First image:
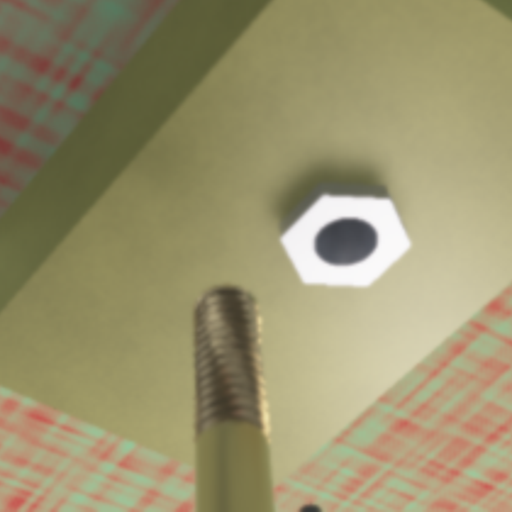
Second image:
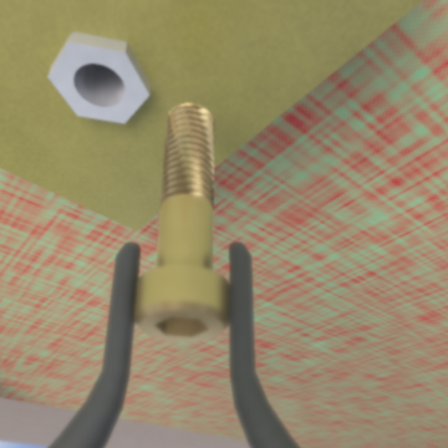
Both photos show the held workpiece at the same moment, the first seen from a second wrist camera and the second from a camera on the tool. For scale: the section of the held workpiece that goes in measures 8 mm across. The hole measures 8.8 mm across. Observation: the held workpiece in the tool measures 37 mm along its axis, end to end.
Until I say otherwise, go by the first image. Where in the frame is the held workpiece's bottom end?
(225,306)
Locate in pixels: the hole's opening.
(346,242)
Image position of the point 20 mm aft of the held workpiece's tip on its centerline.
(233,463)
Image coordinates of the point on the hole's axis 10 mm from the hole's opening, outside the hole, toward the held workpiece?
(361,304)
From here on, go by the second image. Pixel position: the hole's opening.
(99,86)
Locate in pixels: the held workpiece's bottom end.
(190,121)
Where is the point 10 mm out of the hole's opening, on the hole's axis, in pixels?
(90,128)
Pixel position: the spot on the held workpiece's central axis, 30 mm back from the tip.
(183,282)
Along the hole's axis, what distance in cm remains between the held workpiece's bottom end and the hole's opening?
0.82 cm
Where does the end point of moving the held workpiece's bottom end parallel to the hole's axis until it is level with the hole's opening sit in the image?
(193,87)
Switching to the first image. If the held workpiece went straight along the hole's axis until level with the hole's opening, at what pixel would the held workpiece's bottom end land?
(222,255)
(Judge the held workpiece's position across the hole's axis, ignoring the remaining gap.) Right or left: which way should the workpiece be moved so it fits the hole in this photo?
right
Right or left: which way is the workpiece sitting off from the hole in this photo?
left
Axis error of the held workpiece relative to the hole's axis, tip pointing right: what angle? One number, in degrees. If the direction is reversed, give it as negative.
1
